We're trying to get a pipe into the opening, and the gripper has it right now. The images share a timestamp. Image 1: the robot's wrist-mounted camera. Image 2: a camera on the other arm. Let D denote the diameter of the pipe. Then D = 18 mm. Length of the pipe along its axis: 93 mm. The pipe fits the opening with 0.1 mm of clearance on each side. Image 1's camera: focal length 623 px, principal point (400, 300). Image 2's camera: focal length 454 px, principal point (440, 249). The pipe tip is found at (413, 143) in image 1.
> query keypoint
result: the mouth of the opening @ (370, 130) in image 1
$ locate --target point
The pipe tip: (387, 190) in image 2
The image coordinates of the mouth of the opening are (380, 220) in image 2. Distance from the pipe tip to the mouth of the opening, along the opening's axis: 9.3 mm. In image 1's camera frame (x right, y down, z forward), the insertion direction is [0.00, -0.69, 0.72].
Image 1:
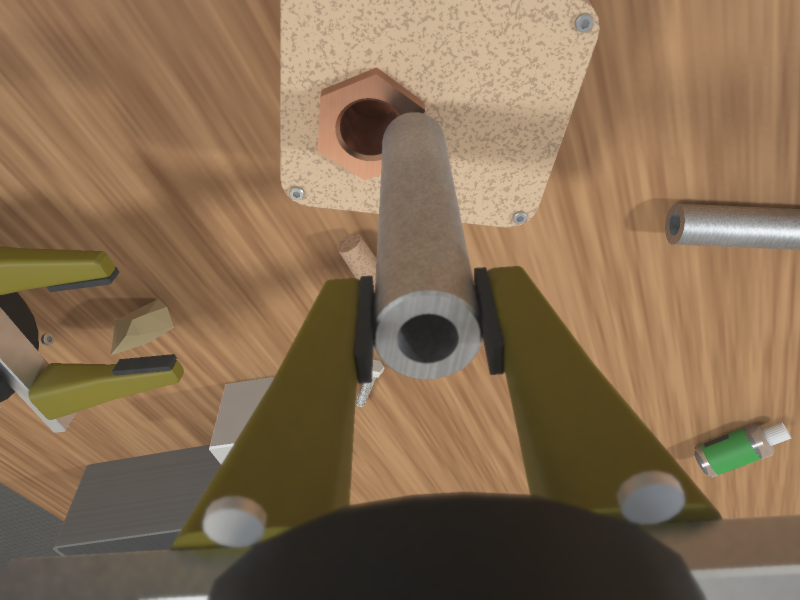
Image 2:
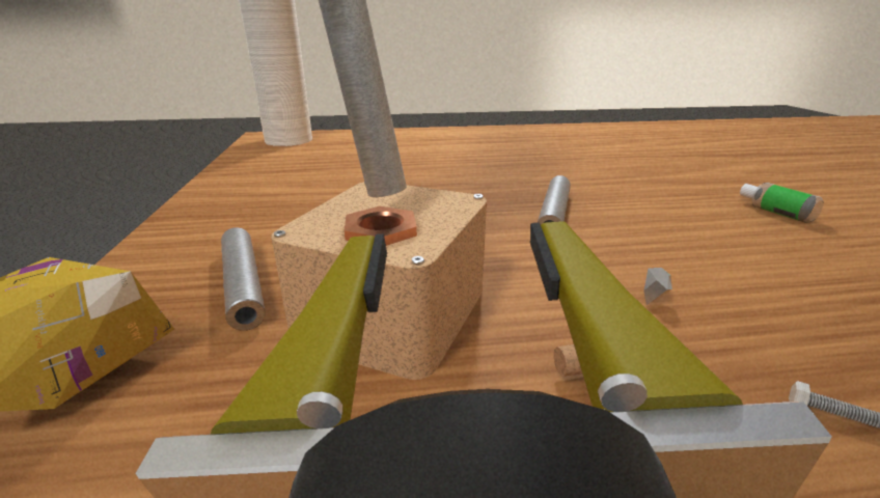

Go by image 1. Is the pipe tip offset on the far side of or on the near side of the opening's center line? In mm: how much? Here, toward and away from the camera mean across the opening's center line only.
Near side, 1.3 mm
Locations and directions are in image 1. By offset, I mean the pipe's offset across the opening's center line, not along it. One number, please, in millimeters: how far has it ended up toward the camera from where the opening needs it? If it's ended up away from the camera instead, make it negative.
+1.3 mm
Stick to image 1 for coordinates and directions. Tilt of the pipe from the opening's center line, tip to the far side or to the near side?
Far side
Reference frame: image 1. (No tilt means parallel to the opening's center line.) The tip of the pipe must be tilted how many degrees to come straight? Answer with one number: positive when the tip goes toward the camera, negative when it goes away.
+11°
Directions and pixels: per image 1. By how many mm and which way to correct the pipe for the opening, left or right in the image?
12.9 mm left
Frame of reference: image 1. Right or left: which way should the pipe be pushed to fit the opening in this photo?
It should be pushed to the left.
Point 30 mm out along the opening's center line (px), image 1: (366, 187)
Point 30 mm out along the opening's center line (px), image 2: (376, 153)
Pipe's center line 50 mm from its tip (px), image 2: (359, 75)
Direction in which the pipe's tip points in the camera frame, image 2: [0.18, 0.90, 0.40]
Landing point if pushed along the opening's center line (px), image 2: (388, 209)
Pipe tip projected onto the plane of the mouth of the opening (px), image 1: (413, 127)
